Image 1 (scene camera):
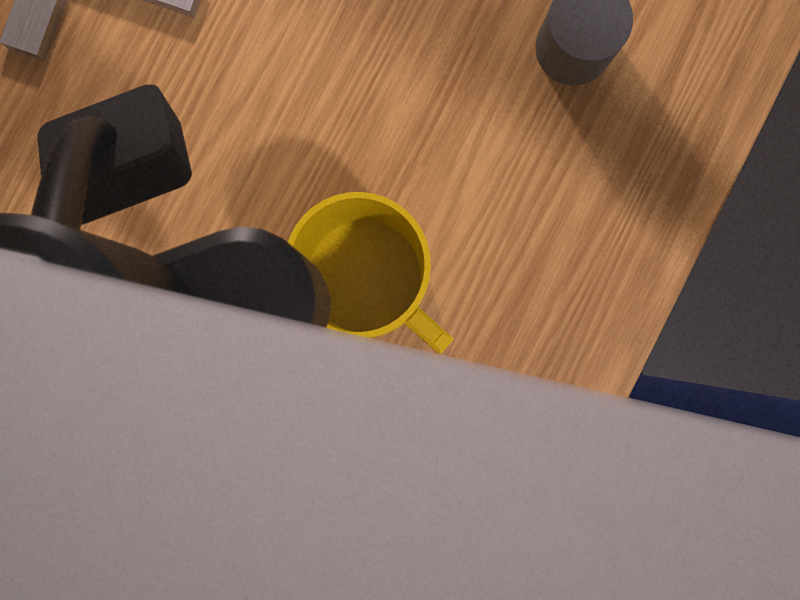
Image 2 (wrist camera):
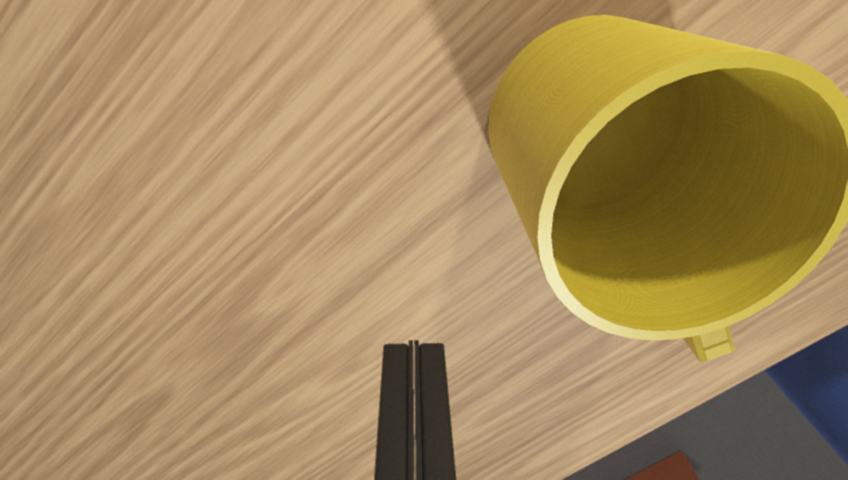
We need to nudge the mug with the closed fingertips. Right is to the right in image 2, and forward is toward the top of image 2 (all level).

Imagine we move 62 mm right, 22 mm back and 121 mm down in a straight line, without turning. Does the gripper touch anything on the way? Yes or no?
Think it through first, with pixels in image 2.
Path of the gripper's tip: [414, 381] to [550, 216]
Height above the table: 130 mm to 9 mm
After 73 mm, a finger hits the mug at [551, 282].
Answer: Yes
